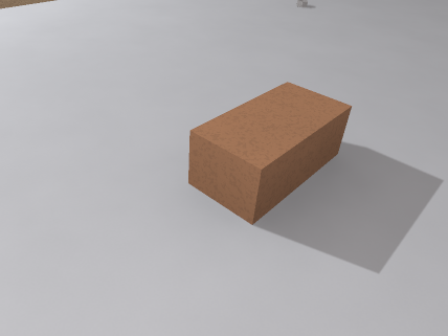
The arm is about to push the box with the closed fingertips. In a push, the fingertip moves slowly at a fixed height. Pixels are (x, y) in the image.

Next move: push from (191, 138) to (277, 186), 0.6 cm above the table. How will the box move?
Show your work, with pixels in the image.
In the image, it goes mostly right.
The center of mass is at (272, 143). Projected to the push's height, it's at (269, 158).
The push's line passes below the center of mass.
Pushing right, below the center of mass, turns it counterclockwise.
Answer: It slides, and turns counterclockwise by about 55° (seen from above).
